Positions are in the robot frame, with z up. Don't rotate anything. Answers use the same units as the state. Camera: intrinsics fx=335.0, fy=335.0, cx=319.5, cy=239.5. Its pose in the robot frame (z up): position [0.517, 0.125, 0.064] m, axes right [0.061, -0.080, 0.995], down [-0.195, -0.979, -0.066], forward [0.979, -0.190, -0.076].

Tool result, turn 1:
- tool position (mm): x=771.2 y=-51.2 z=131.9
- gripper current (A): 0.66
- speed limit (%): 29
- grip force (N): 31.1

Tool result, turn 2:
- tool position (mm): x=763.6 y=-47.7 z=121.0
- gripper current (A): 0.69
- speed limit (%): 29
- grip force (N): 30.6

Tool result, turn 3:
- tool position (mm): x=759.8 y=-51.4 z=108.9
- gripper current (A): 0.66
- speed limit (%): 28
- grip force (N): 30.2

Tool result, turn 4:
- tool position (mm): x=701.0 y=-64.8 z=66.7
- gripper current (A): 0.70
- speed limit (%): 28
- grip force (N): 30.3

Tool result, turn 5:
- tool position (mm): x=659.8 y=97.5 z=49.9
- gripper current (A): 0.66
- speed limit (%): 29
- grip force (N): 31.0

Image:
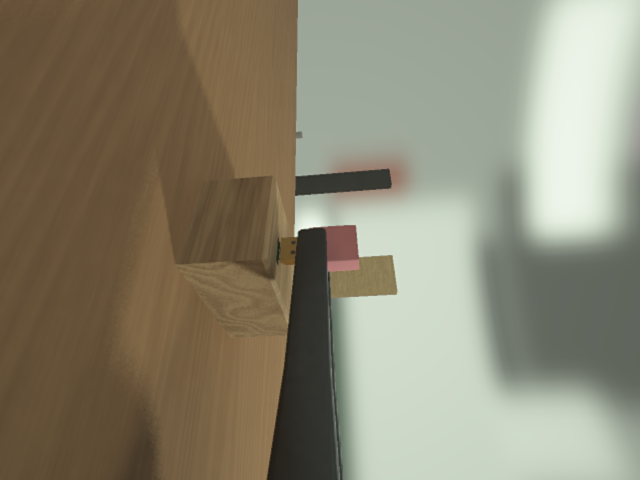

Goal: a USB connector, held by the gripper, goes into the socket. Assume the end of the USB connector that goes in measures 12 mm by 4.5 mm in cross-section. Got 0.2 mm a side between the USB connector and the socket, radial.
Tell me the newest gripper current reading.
0.66 A
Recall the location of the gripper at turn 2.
x=763.6 y=-47.7 z=121.0
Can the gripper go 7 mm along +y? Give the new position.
x=659.8 y=104.5 z=49.9
